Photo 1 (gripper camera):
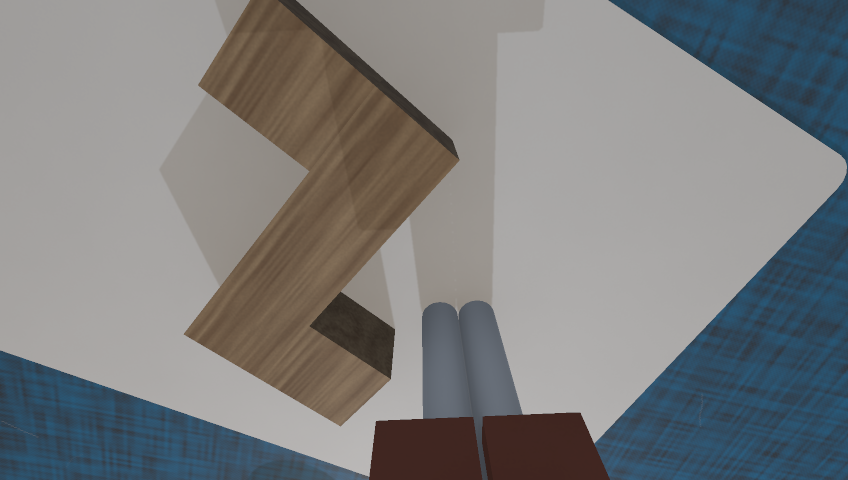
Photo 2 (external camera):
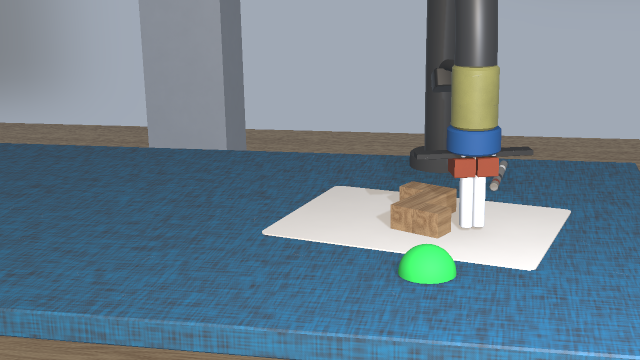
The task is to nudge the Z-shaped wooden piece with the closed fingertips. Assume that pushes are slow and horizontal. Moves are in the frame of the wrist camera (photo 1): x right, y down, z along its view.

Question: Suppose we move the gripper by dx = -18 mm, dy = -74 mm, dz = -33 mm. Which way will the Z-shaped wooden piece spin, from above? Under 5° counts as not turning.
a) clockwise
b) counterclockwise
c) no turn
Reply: b
